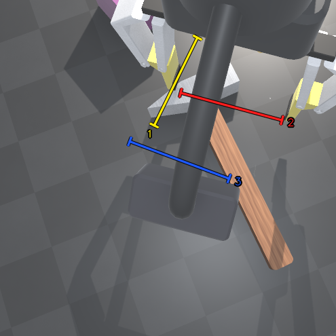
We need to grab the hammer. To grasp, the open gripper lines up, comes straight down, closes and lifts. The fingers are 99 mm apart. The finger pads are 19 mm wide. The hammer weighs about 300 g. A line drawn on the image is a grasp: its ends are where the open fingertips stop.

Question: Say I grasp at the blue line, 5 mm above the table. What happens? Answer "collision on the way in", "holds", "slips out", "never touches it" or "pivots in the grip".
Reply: collision on the way in
